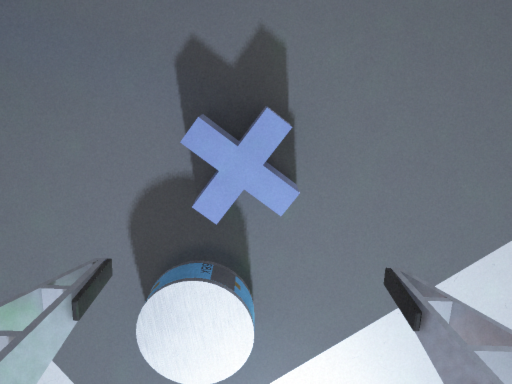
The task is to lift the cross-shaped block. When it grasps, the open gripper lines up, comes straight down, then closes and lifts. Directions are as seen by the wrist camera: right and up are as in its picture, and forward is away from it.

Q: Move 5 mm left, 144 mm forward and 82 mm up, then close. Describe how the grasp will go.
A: A finger catches its edge, and pushes it aside.

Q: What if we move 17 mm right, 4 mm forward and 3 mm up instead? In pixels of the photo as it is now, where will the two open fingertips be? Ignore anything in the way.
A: (166, 256) and (429, 265)
